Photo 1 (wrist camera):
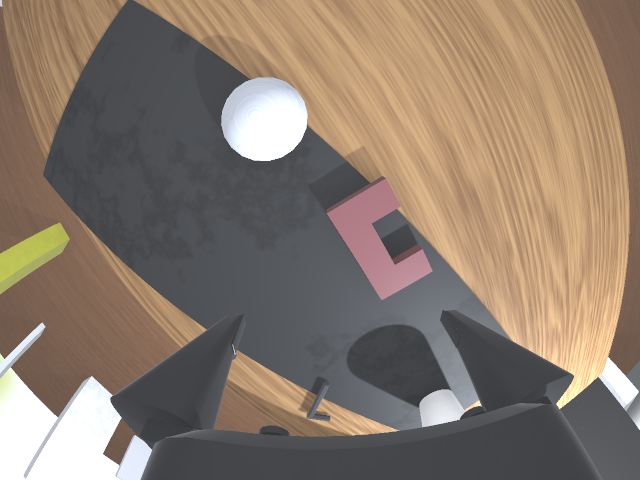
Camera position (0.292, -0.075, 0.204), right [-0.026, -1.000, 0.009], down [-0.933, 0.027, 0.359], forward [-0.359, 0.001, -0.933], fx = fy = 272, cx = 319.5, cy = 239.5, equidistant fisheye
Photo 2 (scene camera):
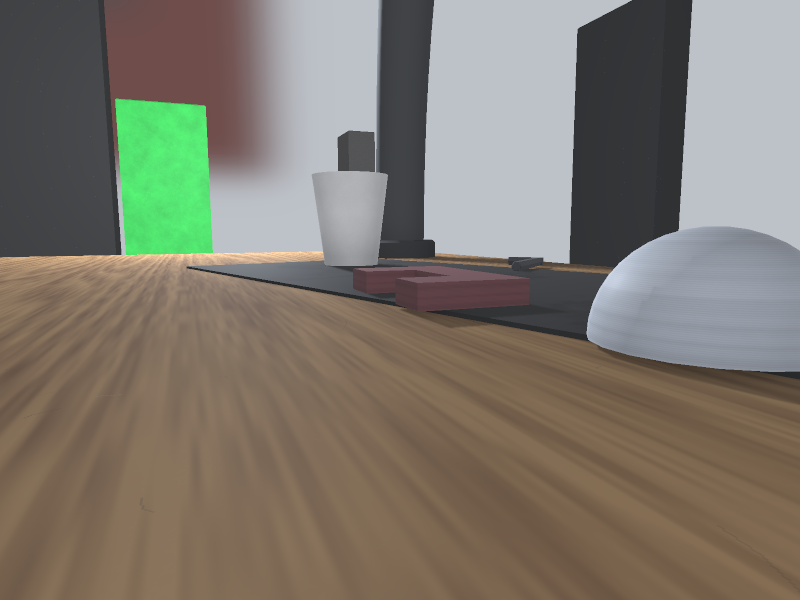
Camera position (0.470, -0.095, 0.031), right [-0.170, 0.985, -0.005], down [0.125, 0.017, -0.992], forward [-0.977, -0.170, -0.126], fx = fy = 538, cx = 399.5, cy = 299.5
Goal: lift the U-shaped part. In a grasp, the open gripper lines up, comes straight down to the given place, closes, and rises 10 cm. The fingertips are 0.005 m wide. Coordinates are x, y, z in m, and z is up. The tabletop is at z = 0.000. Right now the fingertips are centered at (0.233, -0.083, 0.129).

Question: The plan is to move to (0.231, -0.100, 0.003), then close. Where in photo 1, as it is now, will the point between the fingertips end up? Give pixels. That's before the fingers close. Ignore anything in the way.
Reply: (352, 220)

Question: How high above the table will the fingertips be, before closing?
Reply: 0.003 m

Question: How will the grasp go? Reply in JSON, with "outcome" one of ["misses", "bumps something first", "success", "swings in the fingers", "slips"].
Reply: {"outcome": "success"}

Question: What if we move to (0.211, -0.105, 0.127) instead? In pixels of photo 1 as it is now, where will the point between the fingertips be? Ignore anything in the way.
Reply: (396, 356)

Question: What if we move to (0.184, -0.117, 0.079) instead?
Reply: (391, 329)
